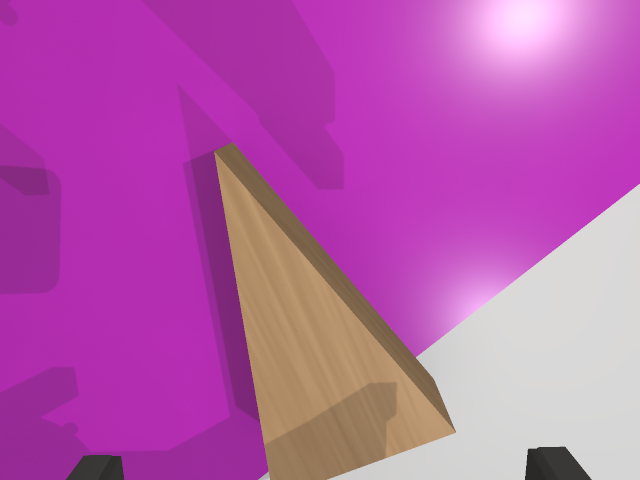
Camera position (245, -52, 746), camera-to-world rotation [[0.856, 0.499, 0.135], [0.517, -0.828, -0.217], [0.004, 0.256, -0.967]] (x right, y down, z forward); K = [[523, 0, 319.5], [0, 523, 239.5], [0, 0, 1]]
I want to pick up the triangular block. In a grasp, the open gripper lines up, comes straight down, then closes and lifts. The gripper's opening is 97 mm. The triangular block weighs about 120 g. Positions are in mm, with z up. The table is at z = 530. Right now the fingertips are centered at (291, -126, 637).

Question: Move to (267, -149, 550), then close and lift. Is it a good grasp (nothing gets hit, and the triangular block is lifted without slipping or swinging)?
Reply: No
